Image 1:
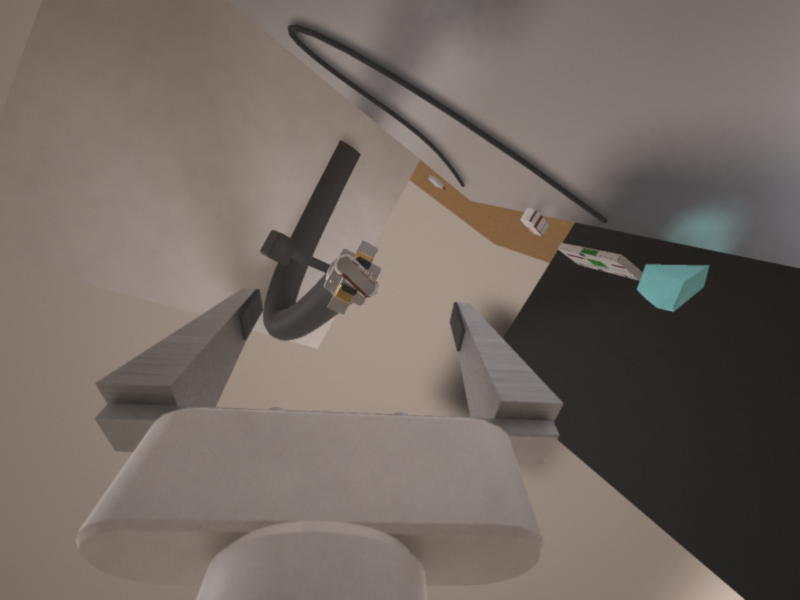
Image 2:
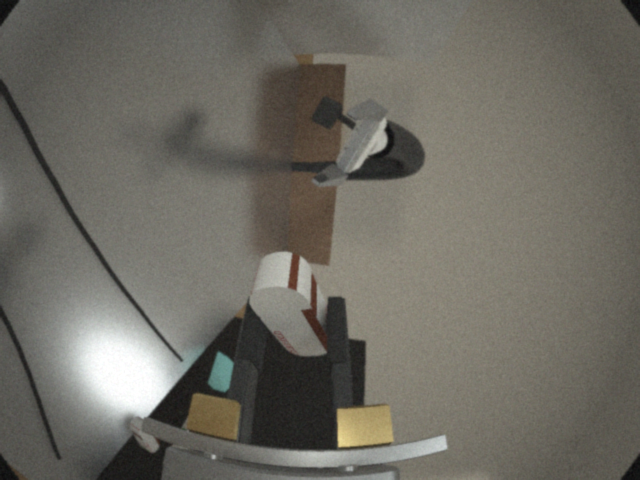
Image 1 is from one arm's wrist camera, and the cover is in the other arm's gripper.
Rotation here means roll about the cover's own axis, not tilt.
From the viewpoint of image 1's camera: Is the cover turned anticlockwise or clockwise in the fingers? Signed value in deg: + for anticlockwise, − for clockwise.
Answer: -16
